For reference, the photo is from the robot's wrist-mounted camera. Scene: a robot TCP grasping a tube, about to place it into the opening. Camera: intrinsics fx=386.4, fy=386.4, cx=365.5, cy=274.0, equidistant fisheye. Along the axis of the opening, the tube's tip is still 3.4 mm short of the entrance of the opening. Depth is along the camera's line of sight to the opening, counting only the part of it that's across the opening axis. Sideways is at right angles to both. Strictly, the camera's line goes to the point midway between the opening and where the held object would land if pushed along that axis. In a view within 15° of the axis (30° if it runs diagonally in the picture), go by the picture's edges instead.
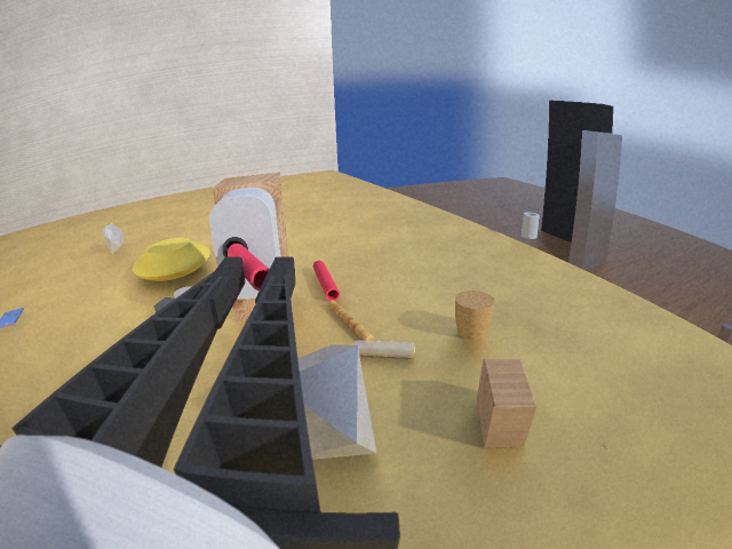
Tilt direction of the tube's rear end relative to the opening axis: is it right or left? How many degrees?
14° right
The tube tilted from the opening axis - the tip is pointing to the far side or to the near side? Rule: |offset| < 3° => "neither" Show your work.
Tip at (236, 252)
50 mm back along its center line: (258, 275)
If it were straight, that would be at (218, 294)
The difference has a component of 30.4 px to the near side
At about 2.17 px/mm, that's 30.4 / 2.17 = 14.0 mm
Its rear end leans asin(14.0 / 50) = 16° that way, so its tip points to the far side
Answer: Far side
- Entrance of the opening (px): (234, 250)
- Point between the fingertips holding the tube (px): (259, 270)
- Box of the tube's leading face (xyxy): [227, 243, 245, 262]
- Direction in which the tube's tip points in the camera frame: [-0.49, -0.24, 0.84]
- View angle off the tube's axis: 15°
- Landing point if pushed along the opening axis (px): (237, 250)
